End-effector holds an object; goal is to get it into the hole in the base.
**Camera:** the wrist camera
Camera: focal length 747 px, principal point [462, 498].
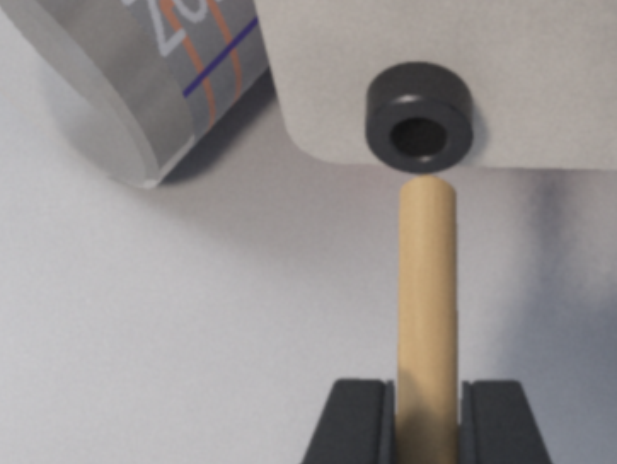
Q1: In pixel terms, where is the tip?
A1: [428, 187]

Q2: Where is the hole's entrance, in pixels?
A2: [419, 139]

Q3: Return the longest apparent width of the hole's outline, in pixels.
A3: 57

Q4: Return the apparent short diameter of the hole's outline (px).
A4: 40

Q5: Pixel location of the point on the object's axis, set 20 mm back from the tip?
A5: [428, 304]

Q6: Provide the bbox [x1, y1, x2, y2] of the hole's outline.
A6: [391, 119, 447, 159]

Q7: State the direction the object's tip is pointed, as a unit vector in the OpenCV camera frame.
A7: [-0.01, -0.97, 0.25]

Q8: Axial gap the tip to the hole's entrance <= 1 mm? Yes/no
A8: no

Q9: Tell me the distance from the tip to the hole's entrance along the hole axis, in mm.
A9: 10.3

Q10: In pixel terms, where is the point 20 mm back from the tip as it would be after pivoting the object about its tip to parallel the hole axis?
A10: [428, 304]

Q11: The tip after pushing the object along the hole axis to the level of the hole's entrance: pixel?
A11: [428, 131]

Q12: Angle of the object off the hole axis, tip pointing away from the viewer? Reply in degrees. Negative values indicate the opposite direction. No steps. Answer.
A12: 0

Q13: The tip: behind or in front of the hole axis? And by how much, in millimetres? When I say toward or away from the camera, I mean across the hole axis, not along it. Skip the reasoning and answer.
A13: 1.9 mm in front
